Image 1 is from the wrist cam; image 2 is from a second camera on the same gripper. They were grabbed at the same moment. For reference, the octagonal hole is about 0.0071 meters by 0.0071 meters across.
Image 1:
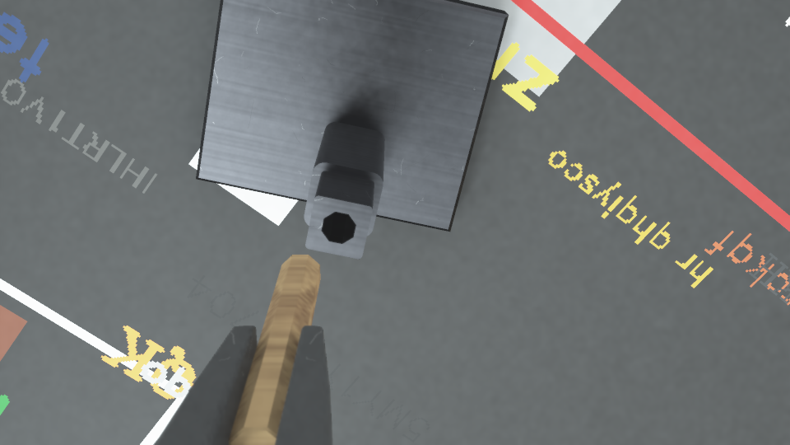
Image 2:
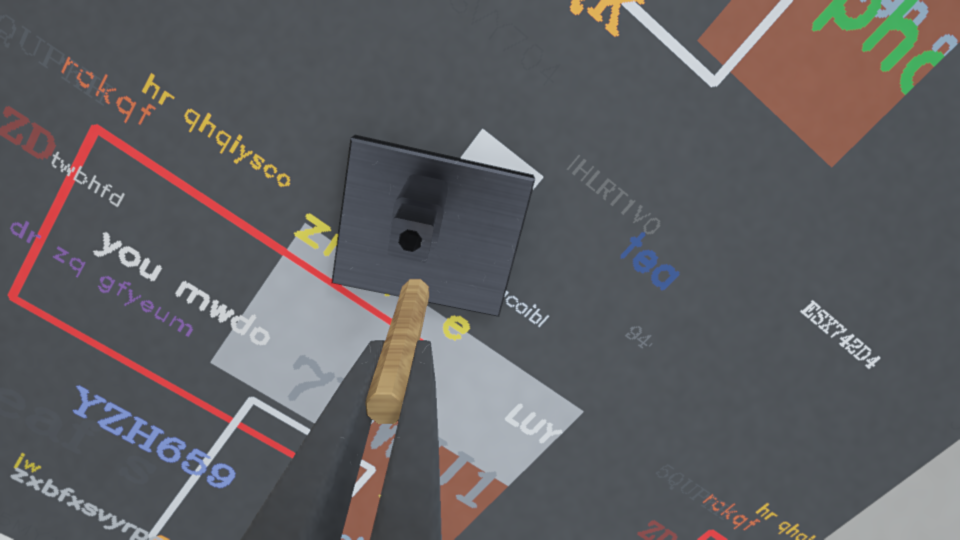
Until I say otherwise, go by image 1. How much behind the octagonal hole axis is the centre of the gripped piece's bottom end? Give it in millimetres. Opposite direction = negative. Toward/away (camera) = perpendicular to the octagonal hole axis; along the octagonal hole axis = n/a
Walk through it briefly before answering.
Image 1: tip at [301, 271], octagonal hole at [338, 227]
Image 2: tip at [415, 291], octagonal hole at [410, 240]
Let g be the gap along the axis, d the offset away from image 1's camera, and s the offset to the right in image 1
s ≈ -5.4 mm
In image 1 it looks 8.8 mm out along the axis: 0.39 g + 0.92 d + 0.04 s = 8.8
In image 2 it looks 11.9 mm out along the axis: 0.35 g - 0.93 d + 0.14 s = 11.9
Solving: g = 29.3 mm, d = -2.6 mm
So: -2.6
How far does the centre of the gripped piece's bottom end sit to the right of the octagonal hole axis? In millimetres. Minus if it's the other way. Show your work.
Tip at [301, 271], octagonal hole at [338, 227]
Gap along the axis ≈ 29.4 mm
Pushed straight in, it lands at [316, 211]
Its miss has a component of 25.5 px to the left
Scale that way ≈ 4.68 px/mm
Offset = 25.5 / 4.68 = 5.4 mm
So: -5.4
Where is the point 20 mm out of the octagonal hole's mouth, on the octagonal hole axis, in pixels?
[332, 267]
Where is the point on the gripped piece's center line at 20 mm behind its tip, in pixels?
[287, 326]
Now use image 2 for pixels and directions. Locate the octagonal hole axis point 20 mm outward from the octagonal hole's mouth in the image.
[401, 264]
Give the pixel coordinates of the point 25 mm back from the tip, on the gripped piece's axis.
[403, 337]
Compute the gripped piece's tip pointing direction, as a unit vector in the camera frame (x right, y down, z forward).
[0.00, -0.38, 0.93]
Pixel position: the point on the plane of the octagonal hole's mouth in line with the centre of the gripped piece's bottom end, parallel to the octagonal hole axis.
[425, 252]
